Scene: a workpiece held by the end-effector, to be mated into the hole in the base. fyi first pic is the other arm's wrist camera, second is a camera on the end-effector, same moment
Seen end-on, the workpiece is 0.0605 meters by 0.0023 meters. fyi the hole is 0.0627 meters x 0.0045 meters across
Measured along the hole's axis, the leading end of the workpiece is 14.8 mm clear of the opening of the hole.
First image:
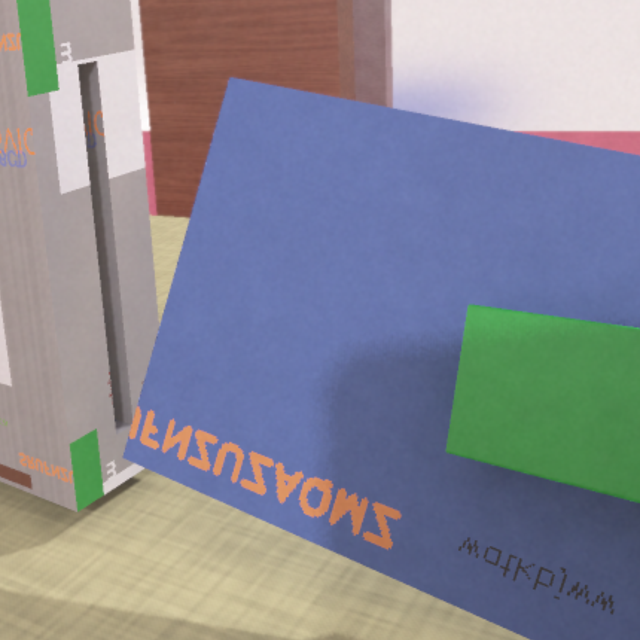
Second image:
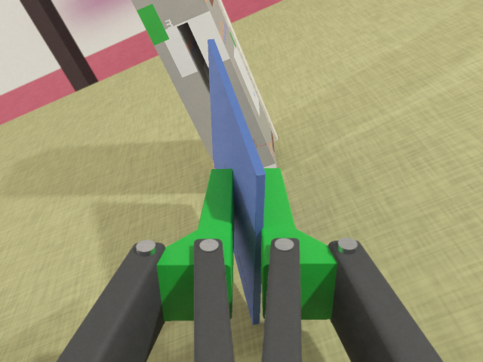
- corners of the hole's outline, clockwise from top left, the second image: (176, 26), (187, 22), (249, 157), (239, 160)
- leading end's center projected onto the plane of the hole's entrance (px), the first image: (106, 260)
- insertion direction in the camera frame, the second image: [0.00, -0.53, 0.85]
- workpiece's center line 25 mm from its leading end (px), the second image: (225, 152)
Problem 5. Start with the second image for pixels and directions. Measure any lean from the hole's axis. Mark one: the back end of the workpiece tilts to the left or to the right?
right
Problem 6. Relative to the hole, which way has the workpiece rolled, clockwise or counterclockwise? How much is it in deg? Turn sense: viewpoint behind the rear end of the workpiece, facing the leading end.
clockwise, 21.4°
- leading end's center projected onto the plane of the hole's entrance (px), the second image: (215, 98)
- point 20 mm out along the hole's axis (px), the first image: (206, 270)
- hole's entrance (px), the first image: (107, 255)
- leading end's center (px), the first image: (177, 271)
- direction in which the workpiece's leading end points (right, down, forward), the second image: [-0.20, -0.63, 0.75]
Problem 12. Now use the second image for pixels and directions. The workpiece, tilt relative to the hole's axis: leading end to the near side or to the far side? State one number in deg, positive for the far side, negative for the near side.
-6.6
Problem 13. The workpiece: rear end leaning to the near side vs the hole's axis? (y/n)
no
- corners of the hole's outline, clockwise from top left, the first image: (77, 64), (97, 60), (133, 424), (116, 434)
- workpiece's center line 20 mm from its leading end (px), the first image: (299, 309)
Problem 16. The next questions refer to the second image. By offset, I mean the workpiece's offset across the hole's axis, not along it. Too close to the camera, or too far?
Too far.
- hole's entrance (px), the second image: (215, 96)
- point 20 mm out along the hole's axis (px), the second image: (213, 117)
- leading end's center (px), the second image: (213, 113)
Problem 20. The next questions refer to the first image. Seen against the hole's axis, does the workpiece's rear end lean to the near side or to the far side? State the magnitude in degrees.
far side, 11.7°
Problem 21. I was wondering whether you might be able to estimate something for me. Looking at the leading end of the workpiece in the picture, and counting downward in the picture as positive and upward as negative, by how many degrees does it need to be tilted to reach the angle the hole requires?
+8.3°
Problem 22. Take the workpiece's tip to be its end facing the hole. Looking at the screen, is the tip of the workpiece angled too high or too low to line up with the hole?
Too high
